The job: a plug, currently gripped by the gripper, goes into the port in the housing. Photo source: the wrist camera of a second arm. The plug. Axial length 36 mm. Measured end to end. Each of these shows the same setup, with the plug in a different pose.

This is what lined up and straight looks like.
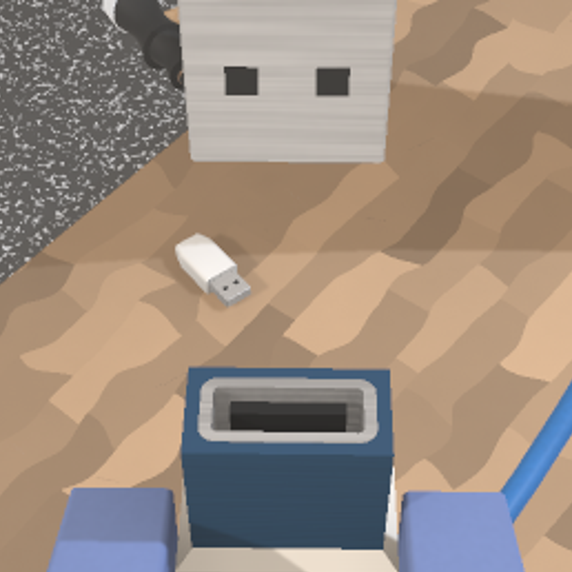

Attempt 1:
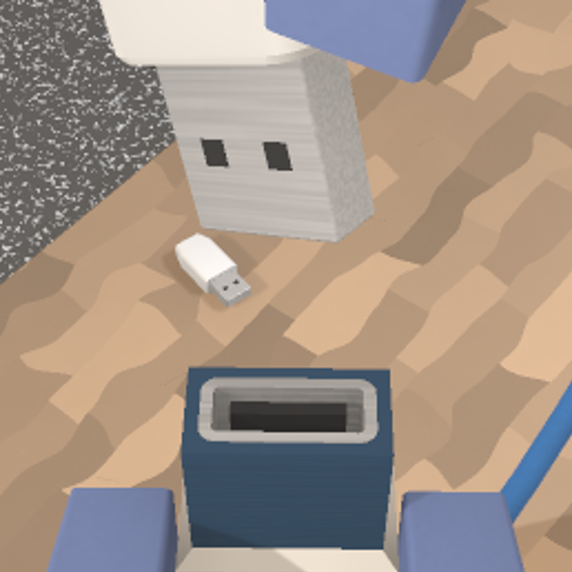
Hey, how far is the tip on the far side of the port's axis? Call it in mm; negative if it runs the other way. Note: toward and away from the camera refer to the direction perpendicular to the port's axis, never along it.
0.1
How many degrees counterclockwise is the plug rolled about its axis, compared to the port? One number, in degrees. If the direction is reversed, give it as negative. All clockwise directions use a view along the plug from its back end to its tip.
-35
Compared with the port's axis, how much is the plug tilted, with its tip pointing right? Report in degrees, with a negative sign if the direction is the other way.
13
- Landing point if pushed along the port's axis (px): (286, 409)
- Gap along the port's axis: 18.8 mm

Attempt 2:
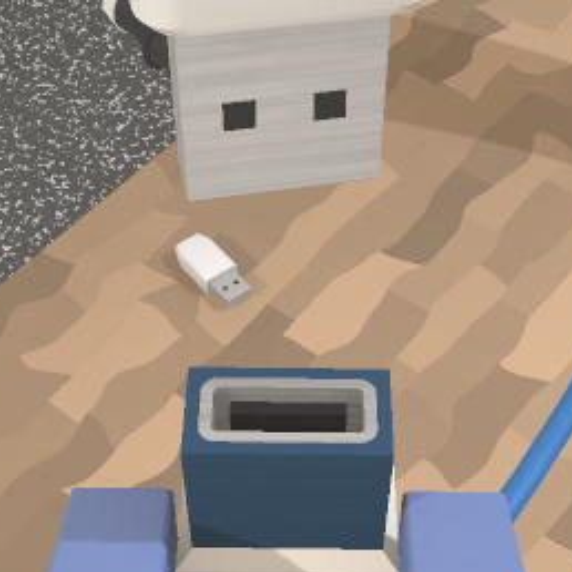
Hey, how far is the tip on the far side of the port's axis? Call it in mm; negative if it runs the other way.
-1.8
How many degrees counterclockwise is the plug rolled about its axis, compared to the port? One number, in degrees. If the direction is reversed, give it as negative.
12
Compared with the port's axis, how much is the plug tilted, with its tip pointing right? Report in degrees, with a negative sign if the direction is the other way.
0
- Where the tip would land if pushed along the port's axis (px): (280, 426)
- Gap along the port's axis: 24.5 mm

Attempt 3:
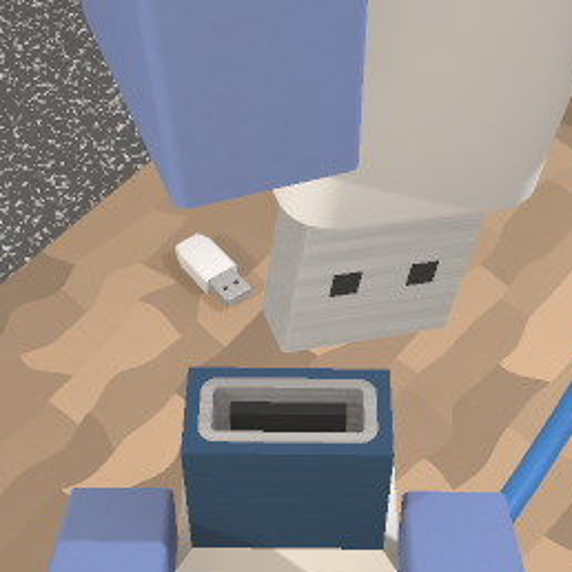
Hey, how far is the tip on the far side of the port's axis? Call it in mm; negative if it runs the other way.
-5.1
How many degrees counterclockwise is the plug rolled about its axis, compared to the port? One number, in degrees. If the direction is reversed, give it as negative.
21
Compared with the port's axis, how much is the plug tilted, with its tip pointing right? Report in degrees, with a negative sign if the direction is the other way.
-8
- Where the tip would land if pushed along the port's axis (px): (344, 459)
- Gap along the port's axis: 15.1 mm

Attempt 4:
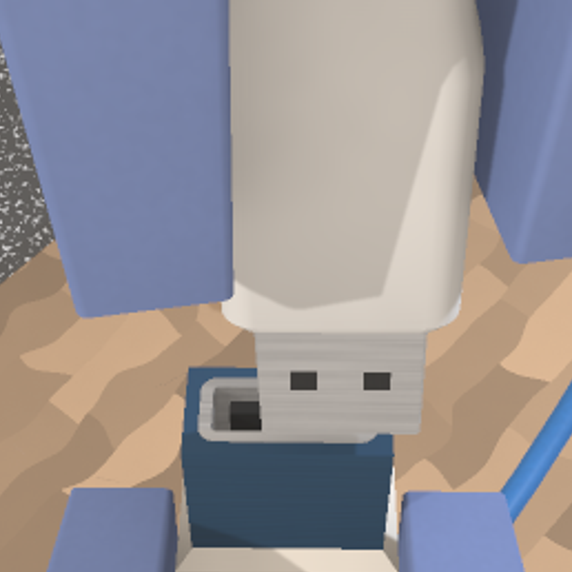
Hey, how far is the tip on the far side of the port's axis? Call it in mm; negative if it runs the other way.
-3.1
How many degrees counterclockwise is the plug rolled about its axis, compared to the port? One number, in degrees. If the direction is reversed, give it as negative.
-2
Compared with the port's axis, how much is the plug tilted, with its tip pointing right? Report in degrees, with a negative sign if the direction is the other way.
2
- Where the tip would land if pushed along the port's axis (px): (339, 440)
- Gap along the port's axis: 3.1 mm

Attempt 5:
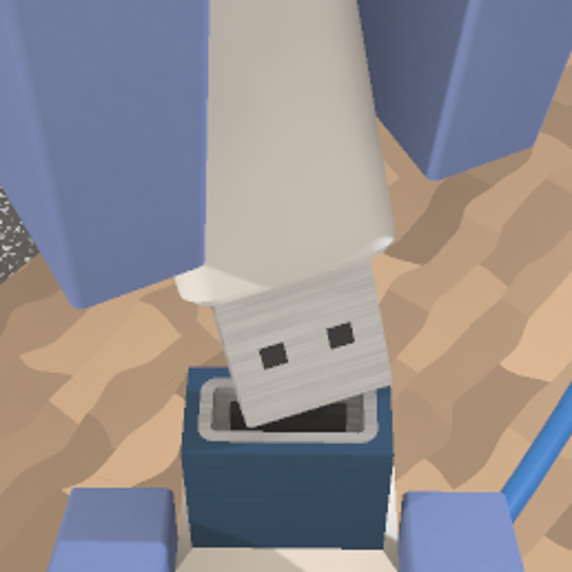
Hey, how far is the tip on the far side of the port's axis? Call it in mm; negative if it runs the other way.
0.1
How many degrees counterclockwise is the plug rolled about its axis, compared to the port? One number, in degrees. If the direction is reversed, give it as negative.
15
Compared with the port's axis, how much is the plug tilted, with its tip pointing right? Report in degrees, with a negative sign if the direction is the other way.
12
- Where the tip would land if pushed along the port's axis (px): (314, 409)
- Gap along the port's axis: 1.8 mm

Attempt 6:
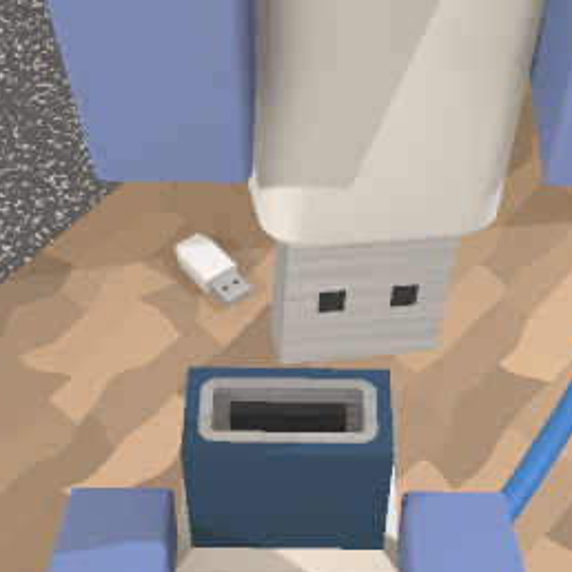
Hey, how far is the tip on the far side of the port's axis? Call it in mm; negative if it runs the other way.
0.4
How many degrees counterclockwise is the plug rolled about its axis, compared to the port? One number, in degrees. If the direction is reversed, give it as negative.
12
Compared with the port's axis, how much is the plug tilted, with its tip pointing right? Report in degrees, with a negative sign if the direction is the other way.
-3
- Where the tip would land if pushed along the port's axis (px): (348, 407)
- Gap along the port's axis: 7.7 mm

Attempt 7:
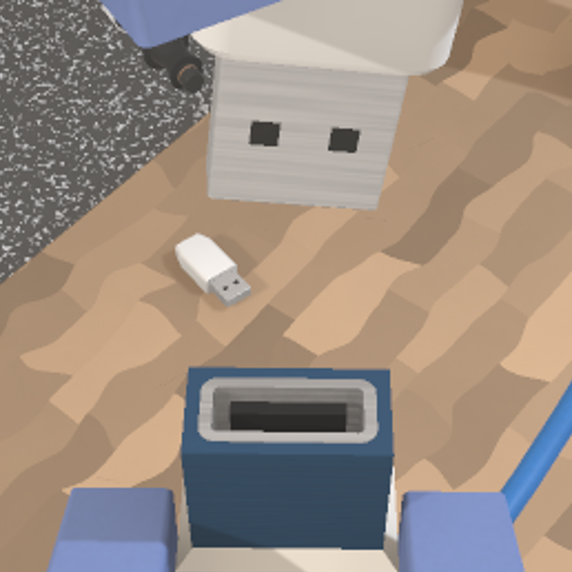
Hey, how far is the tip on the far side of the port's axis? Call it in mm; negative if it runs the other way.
5.2
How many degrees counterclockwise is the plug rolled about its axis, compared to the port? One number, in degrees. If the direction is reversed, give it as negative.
4
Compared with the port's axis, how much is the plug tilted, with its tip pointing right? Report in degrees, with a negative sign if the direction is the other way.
-8
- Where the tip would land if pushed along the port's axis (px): (290, 362)
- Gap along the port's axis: 17.8 mm
